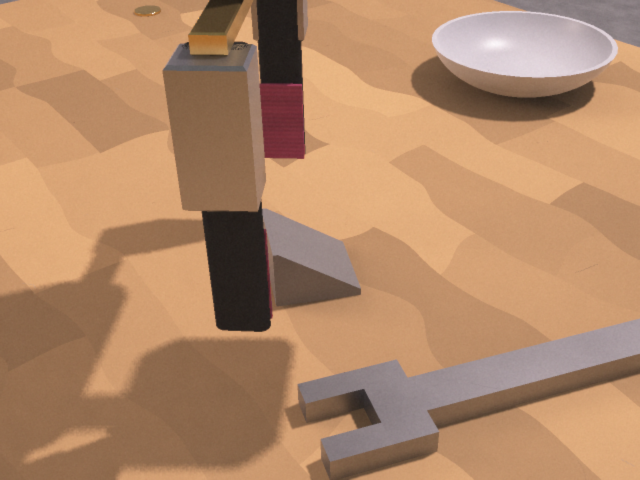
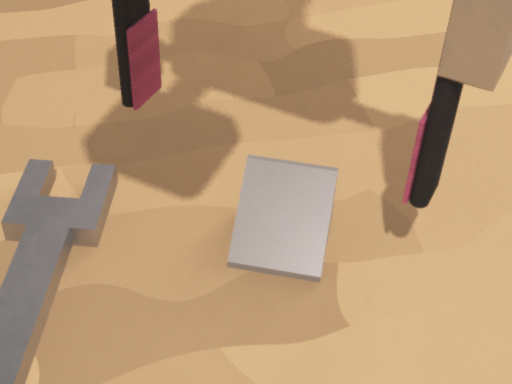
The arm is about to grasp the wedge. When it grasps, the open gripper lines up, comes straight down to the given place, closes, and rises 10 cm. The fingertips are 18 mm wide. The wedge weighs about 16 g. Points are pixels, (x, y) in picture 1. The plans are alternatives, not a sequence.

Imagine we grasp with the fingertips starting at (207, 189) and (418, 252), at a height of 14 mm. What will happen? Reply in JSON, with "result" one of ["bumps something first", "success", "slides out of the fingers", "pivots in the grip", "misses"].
{"result": "slides out of the fingers"}

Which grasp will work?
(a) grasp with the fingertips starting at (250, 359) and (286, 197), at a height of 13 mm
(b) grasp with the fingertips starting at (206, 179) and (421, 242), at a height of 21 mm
(a)
